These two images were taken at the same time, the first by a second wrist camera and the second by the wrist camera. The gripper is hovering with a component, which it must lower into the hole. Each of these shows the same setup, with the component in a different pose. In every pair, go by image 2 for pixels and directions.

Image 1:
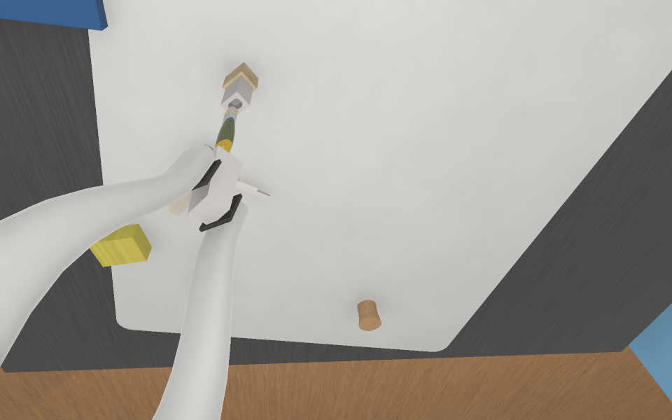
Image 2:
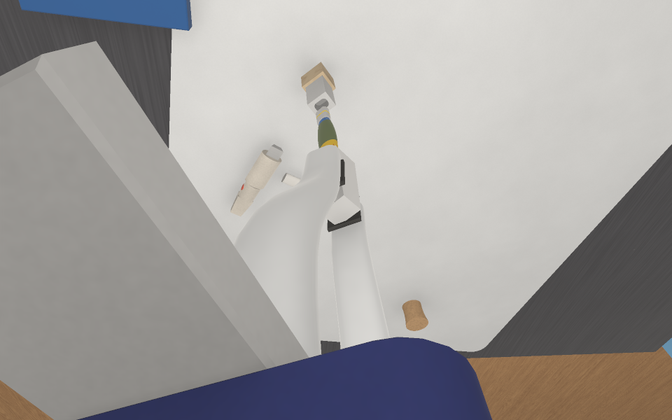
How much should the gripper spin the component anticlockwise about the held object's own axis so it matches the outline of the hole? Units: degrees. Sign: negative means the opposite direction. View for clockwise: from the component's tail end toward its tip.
-7
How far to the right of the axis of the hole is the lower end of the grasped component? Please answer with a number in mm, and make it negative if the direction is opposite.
-0.3
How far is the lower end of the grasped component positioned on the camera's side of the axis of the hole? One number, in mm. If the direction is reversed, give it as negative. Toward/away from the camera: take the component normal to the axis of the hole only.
1.5
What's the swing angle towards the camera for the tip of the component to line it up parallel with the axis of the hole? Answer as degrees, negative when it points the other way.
-1
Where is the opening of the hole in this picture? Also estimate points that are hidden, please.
[321, 105]

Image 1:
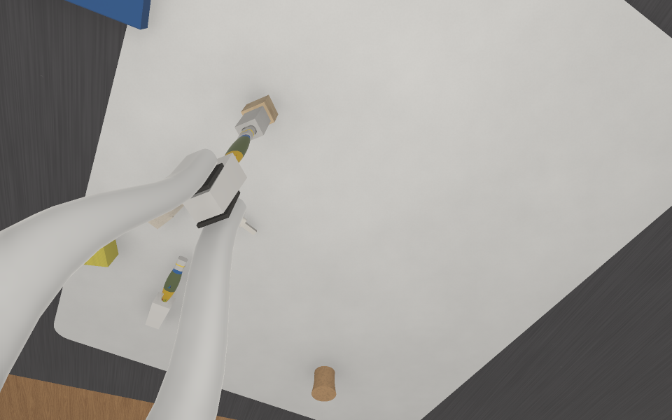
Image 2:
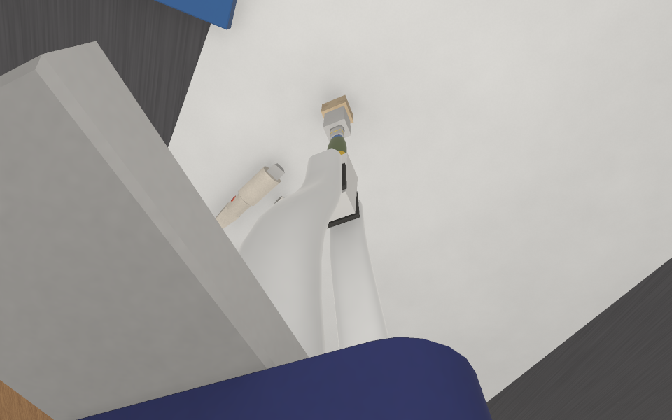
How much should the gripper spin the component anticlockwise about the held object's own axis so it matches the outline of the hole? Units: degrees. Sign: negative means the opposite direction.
0
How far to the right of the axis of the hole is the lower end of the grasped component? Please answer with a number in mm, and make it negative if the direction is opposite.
0.0
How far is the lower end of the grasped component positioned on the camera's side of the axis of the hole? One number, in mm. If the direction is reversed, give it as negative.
0.0
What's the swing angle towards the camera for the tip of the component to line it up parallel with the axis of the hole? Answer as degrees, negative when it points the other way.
0
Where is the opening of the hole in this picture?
[337, 131]

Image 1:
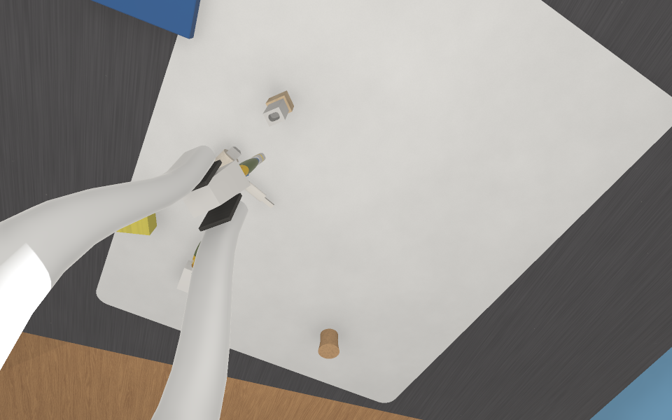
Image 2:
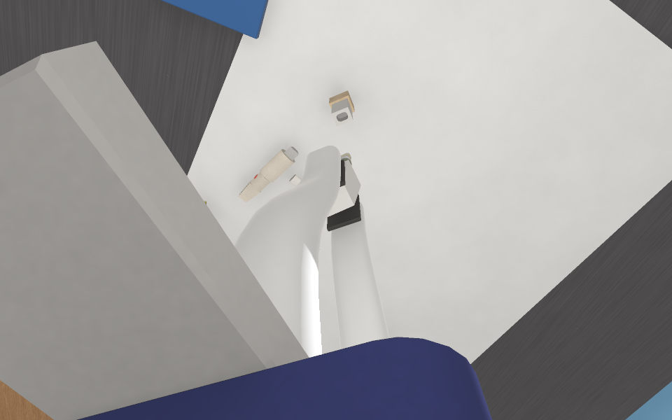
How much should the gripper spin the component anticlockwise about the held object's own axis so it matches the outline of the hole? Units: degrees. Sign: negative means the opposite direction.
-4
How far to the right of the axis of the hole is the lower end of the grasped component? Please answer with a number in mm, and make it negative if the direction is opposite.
0.6
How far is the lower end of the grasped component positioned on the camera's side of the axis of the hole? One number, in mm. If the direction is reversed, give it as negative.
-4.6
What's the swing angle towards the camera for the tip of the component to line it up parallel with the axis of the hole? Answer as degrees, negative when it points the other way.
11
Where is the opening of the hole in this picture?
[342, 116]
